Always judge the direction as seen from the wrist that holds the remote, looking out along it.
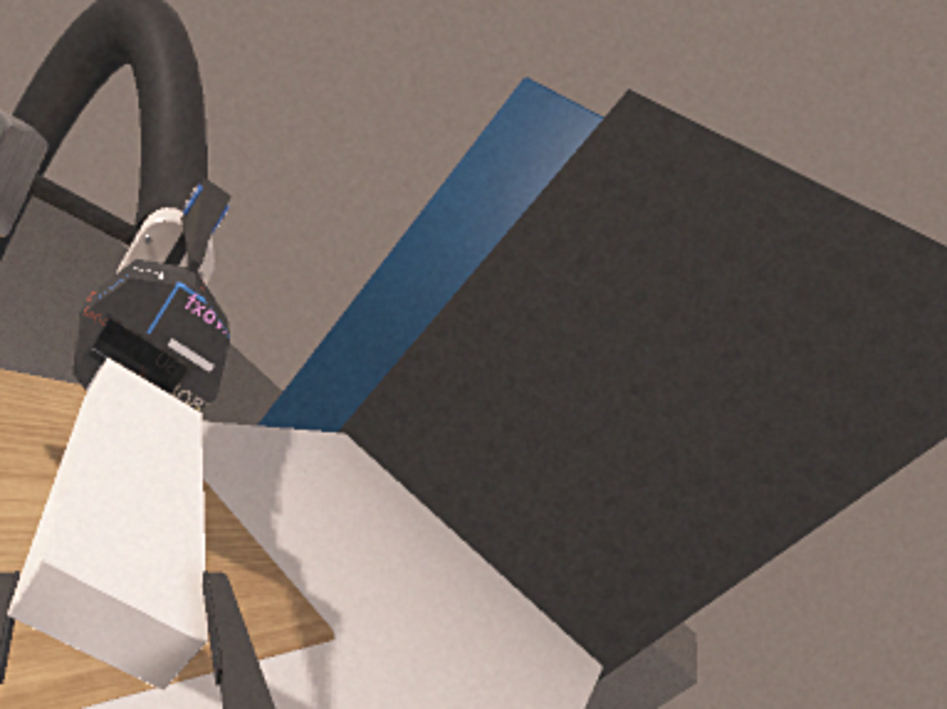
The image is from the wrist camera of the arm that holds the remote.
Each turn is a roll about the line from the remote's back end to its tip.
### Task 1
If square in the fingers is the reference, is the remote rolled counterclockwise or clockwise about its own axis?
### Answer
clockwise
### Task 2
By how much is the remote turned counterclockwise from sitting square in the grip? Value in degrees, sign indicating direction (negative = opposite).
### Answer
-30
